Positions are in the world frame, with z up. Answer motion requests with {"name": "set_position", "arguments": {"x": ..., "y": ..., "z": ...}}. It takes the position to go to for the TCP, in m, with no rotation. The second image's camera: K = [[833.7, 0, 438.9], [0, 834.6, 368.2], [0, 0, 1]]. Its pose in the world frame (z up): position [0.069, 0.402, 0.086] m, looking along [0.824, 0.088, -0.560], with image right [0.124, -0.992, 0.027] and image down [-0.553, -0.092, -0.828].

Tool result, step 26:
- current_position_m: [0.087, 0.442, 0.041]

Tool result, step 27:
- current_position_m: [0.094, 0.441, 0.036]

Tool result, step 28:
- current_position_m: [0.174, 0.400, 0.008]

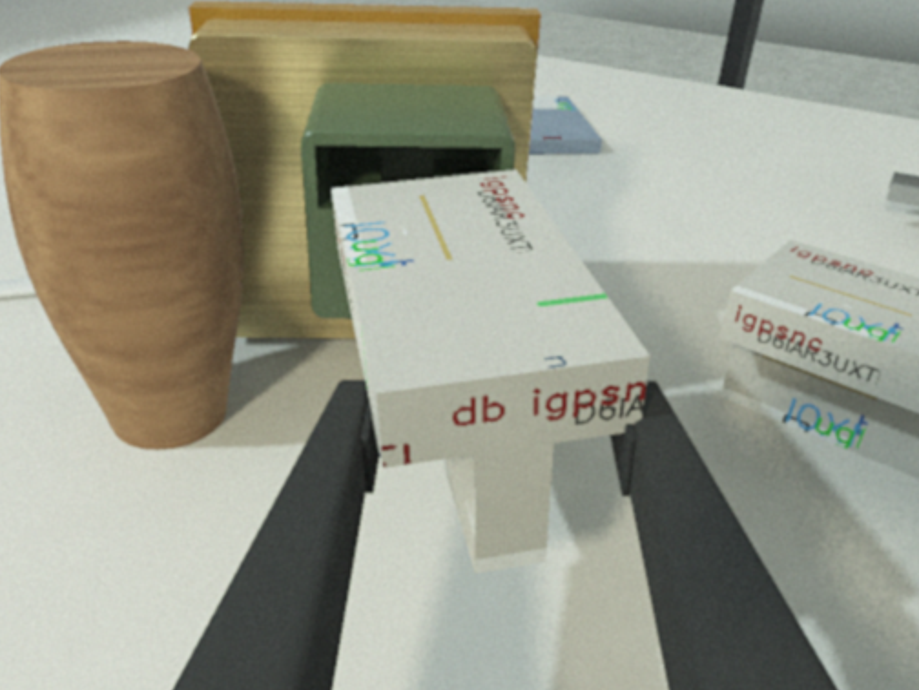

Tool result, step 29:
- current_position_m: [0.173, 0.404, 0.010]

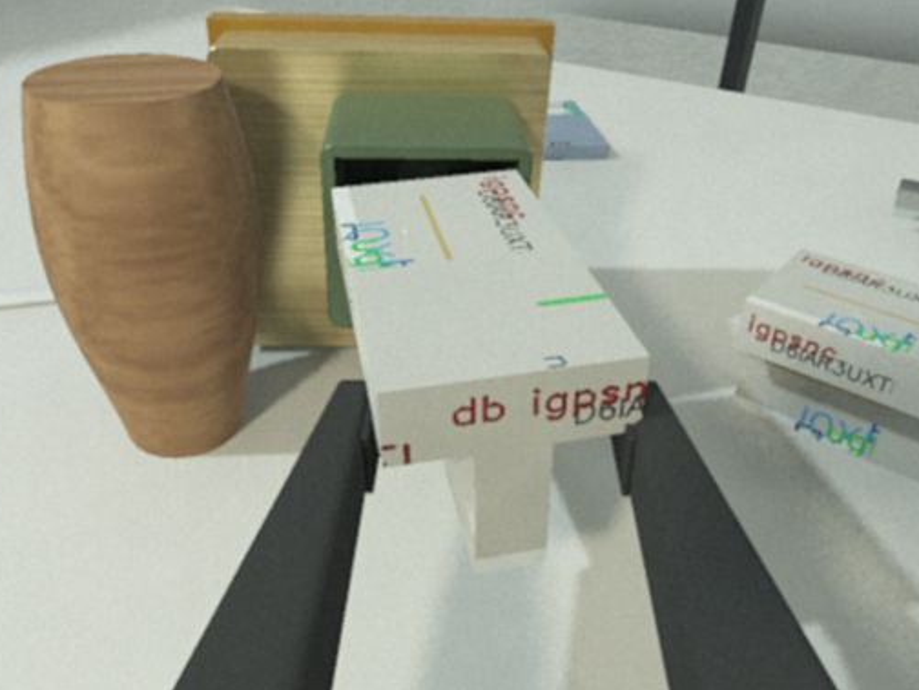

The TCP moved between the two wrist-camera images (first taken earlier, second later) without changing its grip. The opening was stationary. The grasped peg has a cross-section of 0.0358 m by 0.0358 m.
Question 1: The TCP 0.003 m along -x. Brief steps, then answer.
Now at [0.173, 0.404, 0.010]
Move by [-0.003, 0.000, 0.000]
x: 0.173 - 0.003 = 0.170
y: 0.404 + 0.000 = 0.404
z: 0.010 + 0.000 = 0.010
Answer: {"name": "set_position", "arguments": {"x": 0.170, "y": 0.404, "z": 0.010}}

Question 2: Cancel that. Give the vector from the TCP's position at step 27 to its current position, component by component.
[0.079, -0.037, -0.026]
